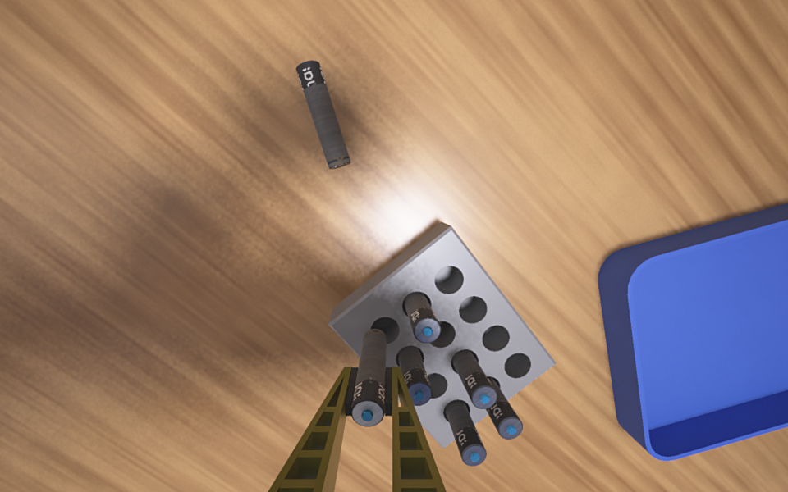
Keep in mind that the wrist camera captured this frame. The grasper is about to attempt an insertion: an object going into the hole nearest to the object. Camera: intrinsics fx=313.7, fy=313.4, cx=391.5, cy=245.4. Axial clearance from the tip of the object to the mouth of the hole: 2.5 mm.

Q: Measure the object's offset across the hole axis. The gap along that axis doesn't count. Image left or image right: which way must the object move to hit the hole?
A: Image right
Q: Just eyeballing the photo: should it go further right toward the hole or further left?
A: It should go further right.
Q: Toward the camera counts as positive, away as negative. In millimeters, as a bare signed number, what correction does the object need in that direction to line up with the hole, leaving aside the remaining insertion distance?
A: 2
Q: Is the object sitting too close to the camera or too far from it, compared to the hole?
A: Too far
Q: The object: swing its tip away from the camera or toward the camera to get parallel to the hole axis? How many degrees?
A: away, 4 degrees
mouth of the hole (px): (385, 330)
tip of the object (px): (374, 338)
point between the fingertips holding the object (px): (372, 372)
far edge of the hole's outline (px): (386, 344)
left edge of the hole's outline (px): (370, 332)
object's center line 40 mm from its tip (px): (368, 404)
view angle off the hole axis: 25 degrees
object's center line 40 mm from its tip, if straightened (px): (377, 396)
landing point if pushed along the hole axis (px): (374, 336)
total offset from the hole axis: 5 mm
